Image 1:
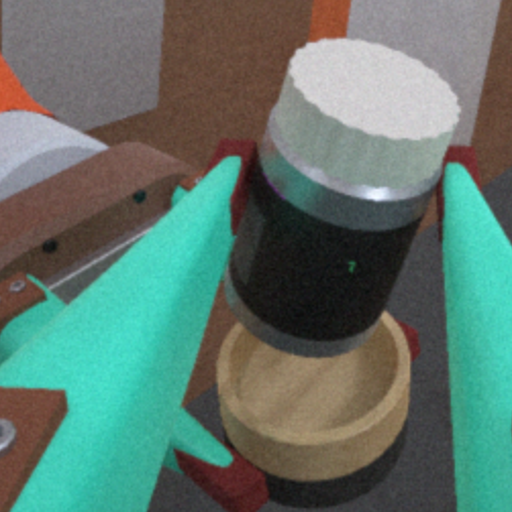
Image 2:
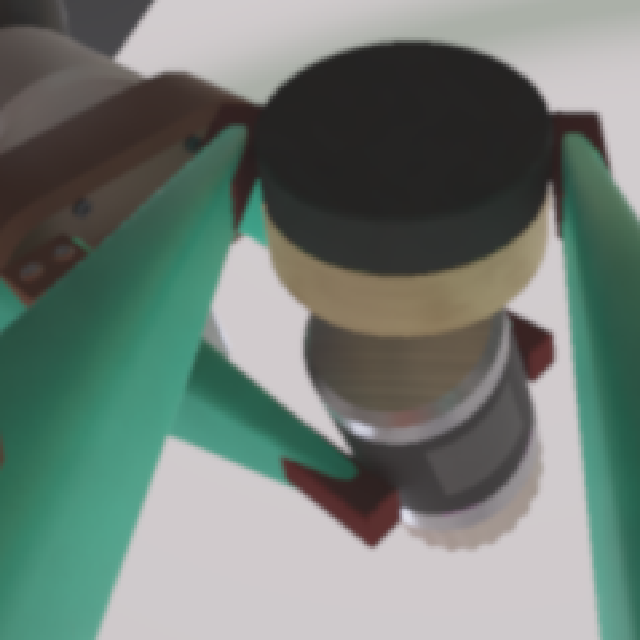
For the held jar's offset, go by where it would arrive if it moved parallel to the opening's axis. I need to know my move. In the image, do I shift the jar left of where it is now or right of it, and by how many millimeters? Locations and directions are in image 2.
Right of it, 2 mm
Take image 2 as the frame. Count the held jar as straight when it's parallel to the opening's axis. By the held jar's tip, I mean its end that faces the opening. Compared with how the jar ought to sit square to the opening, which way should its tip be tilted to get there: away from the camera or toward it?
Away from the camera
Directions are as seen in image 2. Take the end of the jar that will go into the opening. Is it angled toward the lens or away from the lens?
Toward the lens
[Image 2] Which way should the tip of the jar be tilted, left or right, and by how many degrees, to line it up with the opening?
Right, 11 degrees
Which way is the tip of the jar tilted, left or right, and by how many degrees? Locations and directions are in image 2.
Left, 11 degrees
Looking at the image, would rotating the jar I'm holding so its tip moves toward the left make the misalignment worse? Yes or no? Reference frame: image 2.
Yes
